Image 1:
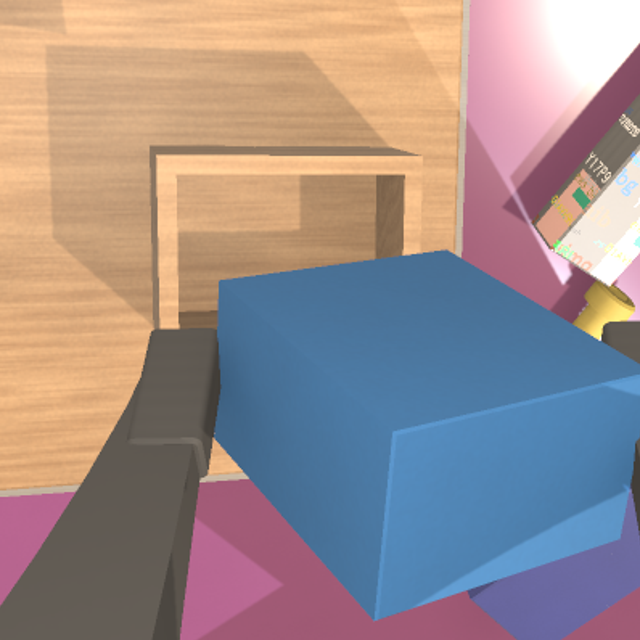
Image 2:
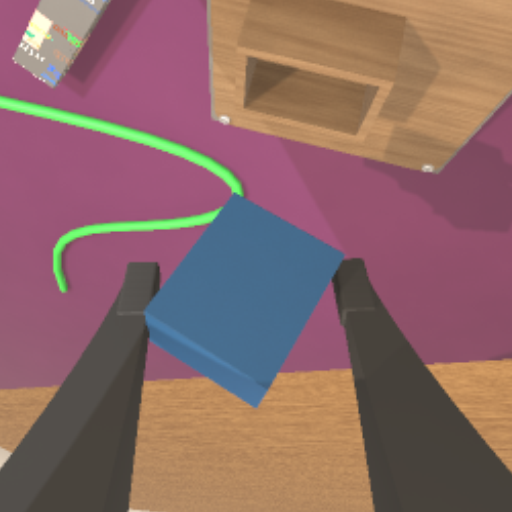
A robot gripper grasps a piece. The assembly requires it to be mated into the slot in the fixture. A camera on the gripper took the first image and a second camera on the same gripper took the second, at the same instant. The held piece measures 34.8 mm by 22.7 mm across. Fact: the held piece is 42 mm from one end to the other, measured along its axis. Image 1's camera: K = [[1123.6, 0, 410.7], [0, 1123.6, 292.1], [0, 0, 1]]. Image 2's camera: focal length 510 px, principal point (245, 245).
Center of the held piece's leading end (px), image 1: (333, 340)
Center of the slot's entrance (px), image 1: (293, 254)
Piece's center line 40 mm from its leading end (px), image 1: (508, 482)
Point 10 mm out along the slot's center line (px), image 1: (303, 263)
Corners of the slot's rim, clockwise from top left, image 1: (176, 174), (404, 174), (401, 328), (179, 337)
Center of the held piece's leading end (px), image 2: (282, 242)
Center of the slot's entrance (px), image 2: (305, 98)
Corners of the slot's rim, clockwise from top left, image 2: (246, 55), (380, 86), (356, 135), (243, 108)
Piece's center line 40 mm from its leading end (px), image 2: (207, 355)
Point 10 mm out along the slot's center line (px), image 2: (299, 124)
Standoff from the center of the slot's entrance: 51.4 mm
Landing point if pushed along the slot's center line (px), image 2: (317, 94)
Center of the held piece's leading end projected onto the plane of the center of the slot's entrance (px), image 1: (275, 274)
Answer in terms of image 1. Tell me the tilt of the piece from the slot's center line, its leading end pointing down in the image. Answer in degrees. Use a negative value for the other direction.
-12
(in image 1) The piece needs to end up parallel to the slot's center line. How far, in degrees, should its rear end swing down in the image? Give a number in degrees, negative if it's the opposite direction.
-12
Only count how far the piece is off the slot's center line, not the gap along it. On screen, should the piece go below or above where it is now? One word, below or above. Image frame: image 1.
above
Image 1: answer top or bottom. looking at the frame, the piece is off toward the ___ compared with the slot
bottom
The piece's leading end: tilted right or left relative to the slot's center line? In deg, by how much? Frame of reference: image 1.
Left, 17 degrees
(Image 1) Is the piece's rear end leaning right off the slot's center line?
Yes
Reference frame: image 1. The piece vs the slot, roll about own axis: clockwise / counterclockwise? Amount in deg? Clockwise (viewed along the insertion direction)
Counterclockwise, 1 degree
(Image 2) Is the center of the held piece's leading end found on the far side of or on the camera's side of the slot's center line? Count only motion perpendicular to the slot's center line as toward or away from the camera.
Camera's side
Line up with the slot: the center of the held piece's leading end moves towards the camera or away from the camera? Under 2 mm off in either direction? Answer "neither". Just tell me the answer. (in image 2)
Away
